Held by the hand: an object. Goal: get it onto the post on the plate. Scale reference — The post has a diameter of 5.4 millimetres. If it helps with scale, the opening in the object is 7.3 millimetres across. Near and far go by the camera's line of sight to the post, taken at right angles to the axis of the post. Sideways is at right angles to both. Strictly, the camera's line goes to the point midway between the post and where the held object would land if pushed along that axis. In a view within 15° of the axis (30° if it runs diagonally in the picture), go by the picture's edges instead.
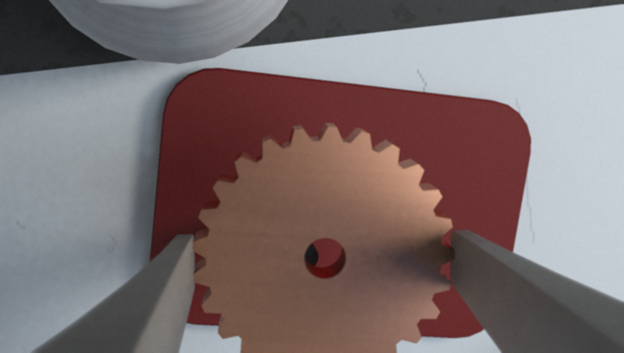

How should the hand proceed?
Swing the object's back end 4° right and 4° farther from the camera, pivoting on its leading end. Move the object 3.6 mm left and 1.1 mm farther from the camera. Then push it straight on.
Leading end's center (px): (321, 247)
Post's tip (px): (304, 257)
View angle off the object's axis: 16°
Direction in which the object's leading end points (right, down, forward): [-0.07, -0.16, 0.98]
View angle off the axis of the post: 20°
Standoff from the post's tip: 3.5 mm
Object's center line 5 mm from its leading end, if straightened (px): (326, 255)
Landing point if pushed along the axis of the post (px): (318, 242)
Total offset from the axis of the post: 3.8 mm
